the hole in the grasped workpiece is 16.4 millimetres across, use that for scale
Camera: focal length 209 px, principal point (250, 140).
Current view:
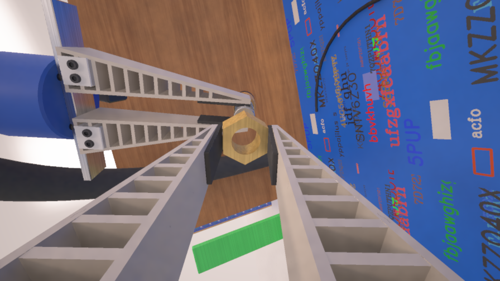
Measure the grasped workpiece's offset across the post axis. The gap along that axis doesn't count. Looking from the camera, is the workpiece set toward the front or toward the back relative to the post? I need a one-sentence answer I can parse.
It is set toward the back.
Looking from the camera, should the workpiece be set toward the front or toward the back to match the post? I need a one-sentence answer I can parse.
It should be set toward the front.
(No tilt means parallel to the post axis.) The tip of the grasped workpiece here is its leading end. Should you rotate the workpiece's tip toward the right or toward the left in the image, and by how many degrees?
Toward the right, 7°
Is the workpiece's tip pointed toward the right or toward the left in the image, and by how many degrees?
Toward the left, 7°
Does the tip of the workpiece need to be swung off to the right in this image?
Yes.
